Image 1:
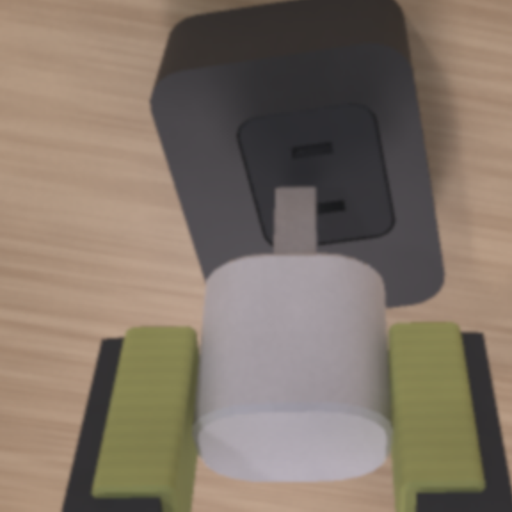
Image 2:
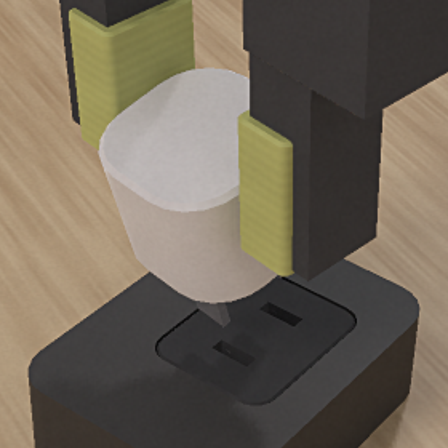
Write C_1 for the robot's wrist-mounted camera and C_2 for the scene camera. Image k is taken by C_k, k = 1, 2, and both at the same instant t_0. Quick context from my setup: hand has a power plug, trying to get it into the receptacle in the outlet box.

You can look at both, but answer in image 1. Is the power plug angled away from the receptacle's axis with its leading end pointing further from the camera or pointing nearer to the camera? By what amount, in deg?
16° nearer
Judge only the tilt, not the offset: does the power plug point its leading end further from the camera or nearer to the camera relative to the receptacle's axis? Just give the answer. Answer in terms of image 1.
nearer
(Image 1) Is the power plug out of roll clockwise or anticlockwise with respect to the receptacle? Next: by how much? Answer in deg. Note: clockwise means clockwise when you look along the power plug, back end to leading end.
9° clockwise
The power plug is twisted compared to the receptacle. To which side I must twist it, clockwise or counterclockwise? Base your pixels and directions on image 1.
Counterclockwise
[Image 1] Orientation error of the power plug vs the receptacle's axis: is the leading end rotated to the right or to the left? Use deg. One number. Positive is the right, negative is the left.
-1
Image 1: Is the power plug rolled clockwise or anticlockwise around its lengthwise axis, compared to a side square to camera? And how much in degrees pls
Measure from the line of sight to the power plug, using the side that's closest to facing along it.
2° anticlockwise
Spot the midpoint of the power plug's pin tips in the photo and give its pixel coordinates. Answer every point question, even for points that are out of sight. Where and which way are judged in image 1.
x=297, y=210
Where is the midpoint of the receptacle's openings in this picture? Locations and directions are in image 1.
x=318, y=179
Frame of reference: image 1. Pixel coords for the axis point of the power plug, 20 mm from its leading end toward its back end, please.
x=295, y=326
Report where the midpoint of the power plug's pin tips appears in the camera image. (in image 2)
x=242, y=292
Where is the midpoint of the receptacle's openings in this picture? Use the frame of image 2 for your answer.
x=257, y=333
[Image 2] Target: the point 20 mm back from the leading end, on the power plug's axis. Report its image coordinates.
x=219, y=211
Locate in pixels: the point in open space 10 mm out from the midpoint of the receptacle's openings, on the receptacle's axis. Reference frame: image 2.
x=259, y=286
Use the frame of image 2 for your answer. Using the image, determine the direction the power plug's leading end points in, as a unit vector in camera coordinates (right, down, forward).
[0.11, 0.67, 0.74]
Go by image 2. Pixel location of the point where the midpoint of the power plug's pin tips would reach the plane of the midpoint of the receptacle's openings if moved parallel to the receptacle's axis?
x=241, y=324
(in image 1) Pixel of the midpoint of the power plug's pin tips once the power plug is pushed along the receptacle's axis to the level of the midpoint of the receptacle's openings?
x=298, y=182
